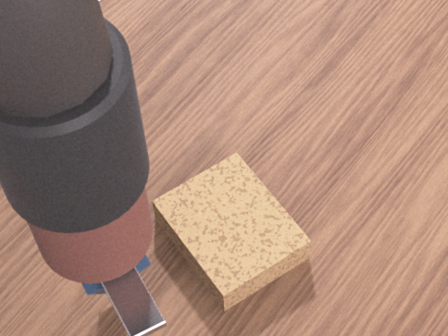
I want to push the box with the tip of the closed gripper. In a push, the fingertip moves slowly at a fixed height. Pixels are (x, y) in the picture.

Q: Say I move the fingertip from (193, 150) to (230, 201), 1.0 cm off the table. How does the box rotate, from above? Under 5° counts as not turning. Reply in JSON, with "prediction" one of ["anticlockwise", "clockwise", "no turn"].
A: {"prediction": "clockwise"}
